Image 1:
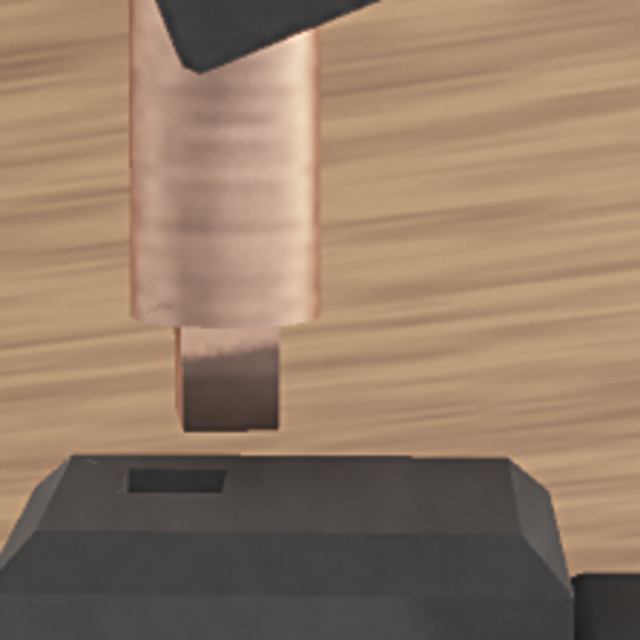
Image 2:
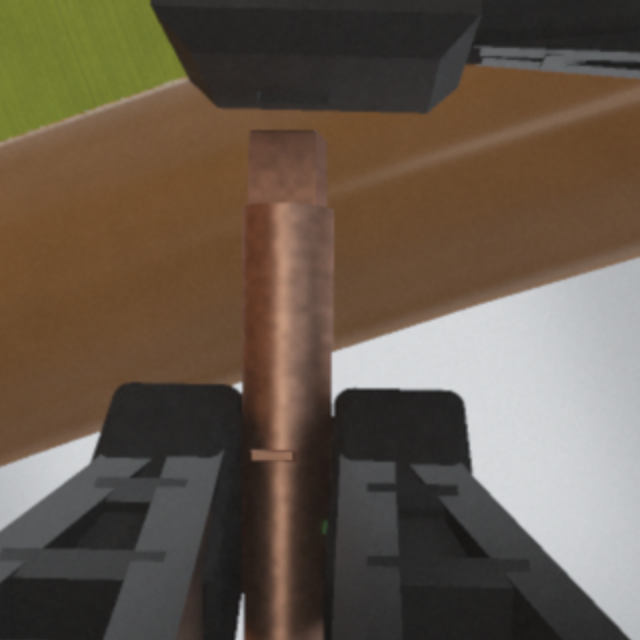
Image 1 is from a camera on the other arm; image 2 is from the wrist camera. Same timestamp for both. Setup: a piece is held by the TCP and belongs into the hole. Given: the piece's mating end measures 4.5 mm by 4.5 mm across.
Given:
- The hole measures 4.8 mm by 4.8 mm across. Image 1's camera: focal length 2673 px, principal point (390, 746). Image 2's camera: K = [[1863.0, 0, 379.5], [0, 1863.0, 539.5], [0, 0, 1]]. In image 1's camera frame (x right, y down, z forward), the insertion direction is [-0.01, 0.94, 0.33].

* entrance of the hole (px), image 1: (173, 481)
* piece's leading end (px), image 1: (226, 421)
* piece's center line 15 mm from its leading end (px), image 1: (225, 89)
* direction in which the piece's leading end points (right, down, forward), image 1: [-0.02, 0.94, 0.34]
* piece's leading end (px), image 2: (288, 134)
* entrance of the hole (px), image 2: (293, 98)
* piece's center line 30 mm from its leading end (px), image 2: (286, 585)
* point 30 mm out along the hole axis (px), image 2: (285, 540)
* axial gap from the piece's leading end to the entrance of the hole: 2.8 mm
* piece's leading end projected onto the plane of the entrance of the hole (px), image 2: (289, 92)
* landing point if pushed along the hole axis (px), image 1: (227, 480)

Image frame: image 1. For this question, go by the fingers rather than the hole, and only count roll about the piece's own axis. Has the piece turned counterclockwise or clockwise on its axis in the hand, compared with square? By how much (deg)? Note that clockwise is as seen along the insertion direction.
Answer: counterclockwise, 8°

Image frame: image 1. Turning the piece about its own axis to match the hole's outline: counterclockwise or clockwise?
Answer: clockwise

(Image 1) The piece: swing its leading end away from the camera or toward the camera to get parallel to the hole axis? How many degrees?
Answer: toward, 1°

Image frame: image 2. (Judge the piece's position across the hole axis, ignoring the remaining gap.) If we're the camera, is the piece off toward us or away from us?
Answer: toward us

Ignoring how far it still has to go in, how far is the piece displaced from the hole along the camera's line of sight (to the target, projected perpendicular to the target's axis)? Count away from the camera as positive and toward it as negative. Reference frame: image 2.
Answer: -2.5 mm

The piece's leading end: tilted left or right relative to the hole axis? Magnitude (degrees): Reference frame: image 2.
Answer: left, 1°
